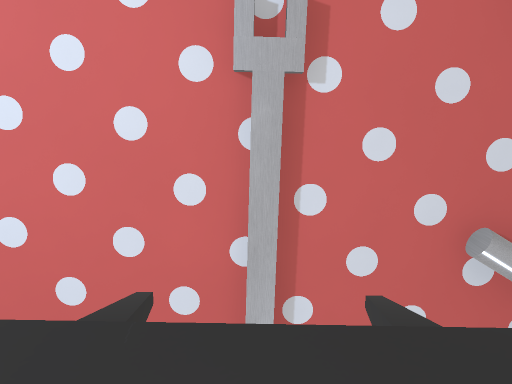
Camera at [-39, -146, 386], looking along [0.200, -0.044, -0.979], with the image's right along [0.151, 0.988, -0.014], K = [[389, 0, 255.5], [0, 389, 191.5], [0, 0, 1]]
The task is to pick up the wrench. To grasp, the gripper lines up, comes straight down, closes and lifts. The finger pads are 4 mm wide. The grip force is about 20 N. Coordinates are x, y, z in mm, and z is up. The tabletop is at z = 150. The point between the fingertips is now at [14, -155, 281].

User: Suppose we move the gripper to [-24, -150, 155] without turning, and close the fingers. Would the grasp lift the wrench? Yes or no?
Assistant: Yes

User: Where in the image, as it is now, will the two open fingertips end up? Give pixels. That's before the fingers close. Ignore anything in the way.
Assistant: [206, 136] and [311, 137]

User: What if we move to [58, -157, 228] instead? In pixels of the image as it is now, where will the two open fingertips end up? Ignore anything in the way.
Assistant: [199, 331] and [337, 333]

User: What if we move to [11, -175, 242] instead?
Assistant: [127, 250] and [285, 253]

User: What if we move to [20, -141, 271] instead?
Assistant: [207, 292] and [401, 295]

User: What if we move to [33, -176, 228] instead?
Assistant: [147, 285] and [288, 287]
